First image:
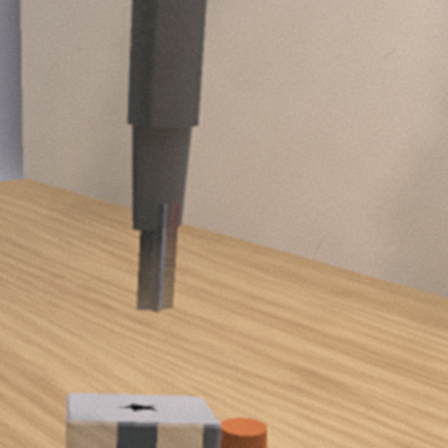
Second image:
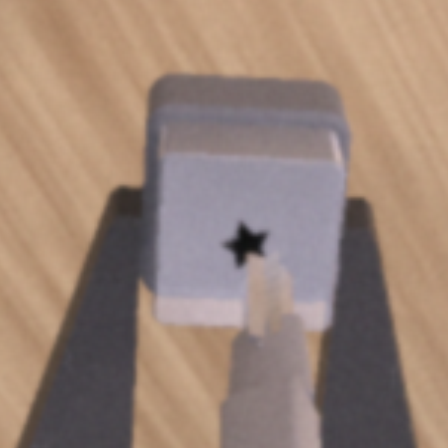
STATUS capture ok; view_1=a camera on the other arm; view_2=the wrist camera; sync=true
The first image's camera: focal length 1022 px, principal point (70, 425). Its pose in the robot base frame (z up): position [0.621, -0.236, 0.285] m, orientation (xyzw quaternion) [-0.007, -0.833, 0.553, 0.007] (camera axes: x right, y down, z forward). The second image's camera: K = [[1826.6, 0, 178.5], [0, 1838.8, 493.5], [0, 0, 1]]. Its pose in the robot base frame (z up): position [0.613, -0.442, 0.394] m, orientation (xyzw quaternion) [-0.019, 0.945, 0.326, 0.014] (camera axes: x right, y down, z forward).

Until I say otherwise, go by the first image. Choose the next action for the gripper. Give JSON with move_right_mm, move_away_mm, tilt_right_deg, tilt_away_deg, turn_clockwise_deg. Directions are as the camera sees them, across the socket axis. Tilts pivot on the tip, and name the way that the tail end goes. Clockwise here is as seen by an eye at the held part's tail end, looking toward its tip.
{"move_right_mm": -1.1, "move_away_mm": -2.3, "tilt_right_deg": 0, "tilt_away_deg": 11, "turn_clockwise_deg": 29}
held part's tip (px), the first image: (153, 307)
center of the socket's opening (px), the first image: (139, 407)
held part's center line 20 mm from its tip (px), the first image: (162, 138)
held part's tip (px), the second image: (265, 269)
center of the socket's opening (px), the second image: (246, 246)
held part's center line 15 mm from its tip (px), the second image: (268, 365)
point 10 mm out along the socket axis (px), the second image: (249, 283)
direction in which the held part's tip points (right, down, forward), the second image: [0.02, -0.63, 0.78]
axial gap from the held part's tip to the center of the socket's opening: 0.012 m
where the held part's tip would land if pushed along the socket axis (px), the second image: (261, 225)
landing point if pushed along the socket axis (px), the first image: (148, 404)
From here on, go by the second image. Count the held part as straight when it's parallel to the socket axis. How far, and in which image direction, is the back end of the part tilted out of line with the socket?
2° to the left
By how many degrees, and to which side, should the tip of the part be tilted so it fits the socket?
2° to the left
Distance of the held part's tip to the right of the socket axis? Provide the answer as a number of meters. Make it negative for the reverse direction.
0.002
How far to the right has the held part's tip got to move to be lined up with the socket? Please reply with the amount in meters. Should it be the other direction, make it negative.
-0.002
